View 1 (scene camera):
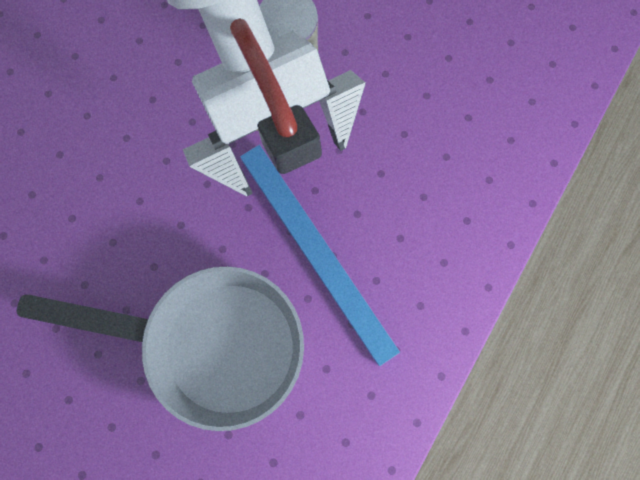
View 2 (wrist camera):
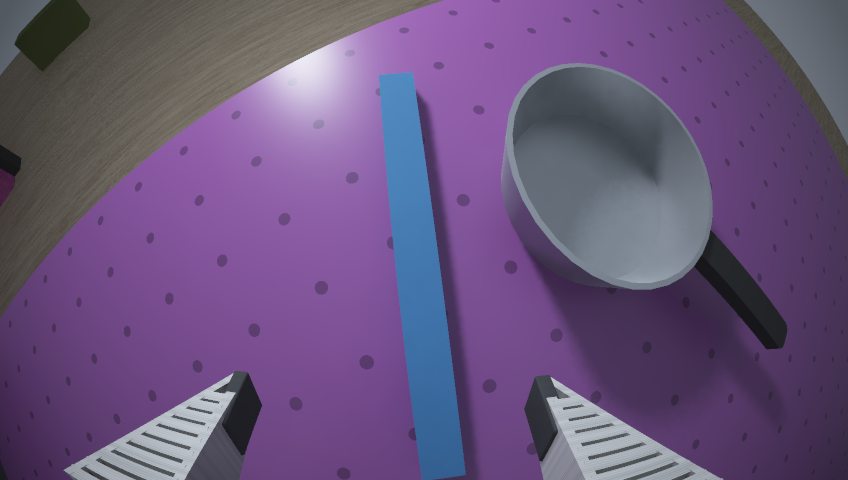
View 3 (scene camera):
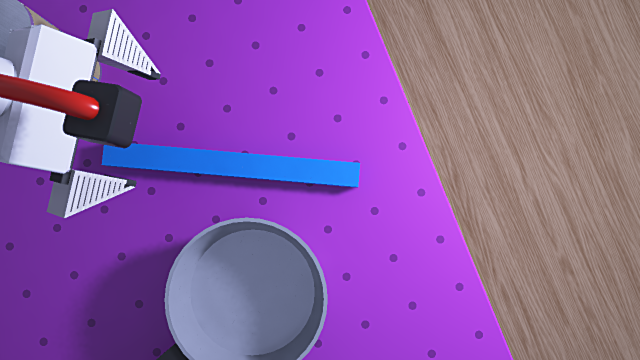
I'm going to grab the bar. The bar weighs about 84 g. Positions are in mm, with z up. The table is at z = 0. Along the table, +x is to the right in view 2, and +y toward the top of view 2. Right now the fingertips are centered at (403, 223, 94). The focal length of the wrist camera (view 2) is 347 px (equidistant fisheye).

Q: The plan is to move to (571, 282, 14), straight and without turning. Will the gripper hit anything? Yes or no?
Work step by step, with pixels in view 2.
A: Path of the gripper's tip: (389, 399) to (655, 260)
Height above the table: 94 mm to 14 mm
After 116 mm, a finger hits the pan at (666, 285).
Answer: Yes
